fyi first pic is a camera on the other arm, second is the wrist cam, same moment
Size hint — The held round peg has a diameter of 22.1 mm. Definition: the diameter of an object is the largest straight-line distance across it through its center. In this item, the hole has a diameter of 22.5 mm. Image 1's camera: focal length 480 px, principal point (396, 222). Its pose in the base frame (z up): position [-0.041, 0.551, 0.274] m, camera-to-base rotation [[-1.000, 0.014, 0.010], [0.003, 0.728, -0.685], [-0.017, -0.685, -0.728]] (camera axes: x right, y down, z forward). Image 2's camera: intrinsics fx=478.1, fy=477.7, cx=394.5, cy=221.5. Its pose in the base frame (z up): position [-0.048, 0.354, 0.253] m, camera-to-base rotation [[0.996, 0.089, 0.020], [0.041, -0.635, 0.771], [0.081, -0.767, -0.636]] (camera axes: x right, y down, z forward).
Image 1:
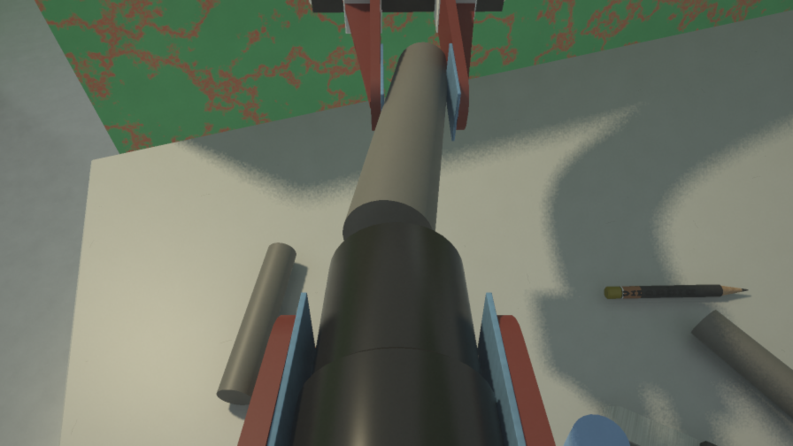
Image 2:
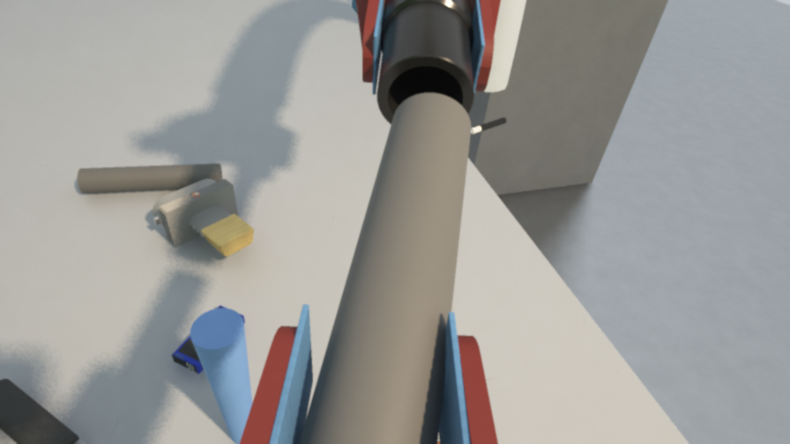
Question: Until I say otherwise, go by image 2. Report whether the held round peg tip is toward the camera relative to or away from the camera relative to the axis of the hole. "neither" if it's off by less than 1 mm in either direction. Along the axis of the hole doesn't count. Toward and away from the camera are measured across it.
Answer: neither
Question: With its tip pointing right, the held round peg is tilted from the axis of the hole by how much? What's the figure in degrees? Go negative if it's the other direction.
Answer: 6.5
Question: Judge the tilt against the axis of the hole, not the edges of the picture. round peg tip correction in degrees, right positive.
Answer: -6.5
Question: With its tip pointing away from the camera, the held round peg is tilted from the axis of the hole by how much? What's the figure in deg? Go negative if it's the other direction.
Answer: 1.8
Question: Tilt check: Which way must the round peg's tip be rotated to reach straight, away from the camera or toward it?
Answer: The tip must be rotated 1.8° toward the camera.
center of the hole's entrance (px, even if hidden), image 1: (396, 274)
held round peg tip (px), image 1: (388, 238)
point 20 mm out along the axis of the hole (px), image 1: (396, 220)
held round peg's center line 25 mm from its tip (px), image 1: (399, 181)
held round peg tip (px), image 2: (431, 126)
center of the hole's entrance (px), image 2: (425, 99)
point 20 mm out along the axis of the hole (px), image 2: (424, 143)
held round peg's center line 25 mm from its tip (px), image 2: (419, 188)
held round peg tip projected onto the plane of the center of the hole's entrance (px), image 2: (431, 99)
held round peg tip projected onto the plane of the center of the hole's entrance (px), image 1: (387, 274)
